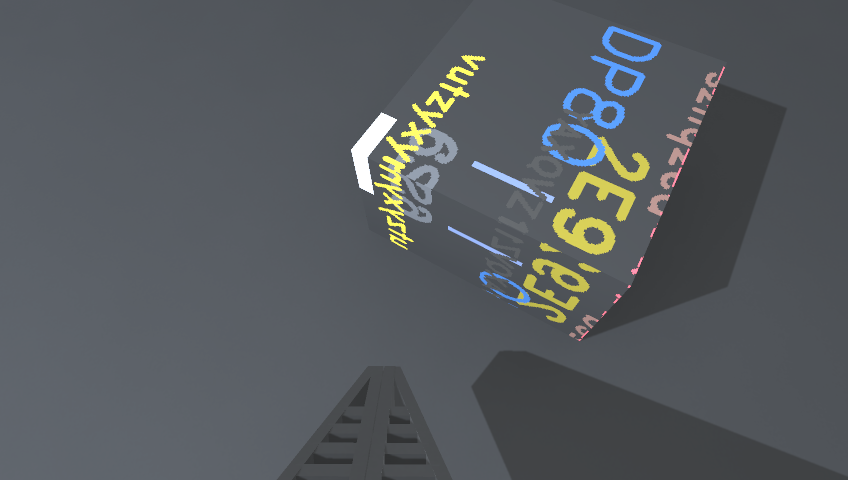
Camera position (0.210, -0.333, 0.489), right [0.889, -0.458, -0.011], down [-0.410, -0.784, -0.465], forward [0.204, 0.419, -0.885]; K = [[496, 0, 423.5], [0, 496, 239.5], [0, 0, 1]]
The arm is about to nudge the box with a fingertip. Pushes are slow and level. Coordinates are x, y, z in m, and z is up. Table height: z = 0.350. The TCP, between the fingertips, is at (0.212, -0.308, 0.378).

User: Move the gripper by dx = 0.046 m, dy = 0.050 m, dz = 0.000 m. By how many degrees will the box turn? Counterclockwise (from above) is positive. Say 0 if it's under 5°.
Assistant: -19

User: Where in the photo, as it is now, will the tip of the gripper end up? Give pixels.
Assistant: (458, 146)

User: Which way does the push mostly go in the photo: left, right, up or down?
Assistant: up

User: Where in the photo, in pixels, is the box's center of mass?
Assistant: (533, 152)
